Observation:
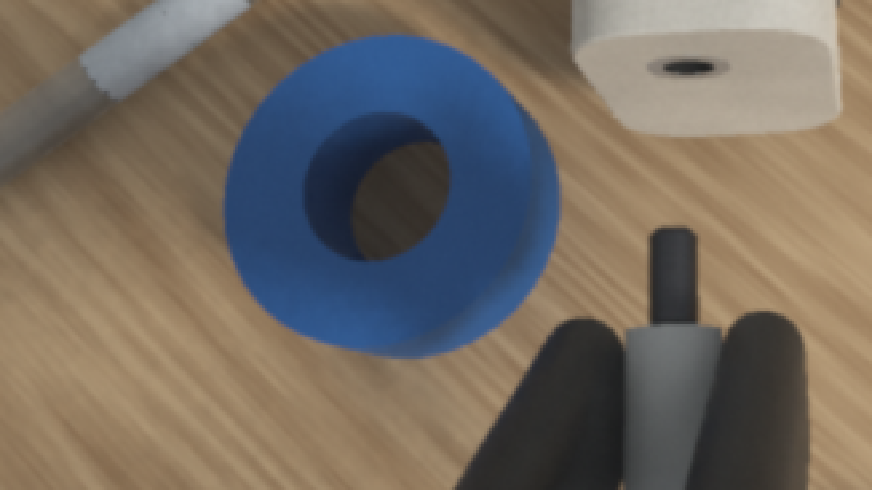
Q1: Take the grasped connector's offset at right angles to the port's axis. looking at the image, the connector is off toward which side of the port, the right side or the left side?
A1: the left side
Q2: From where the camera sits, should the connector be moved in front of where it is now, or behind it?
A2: behind
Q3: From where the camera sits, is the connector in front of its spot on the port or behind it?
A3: in front
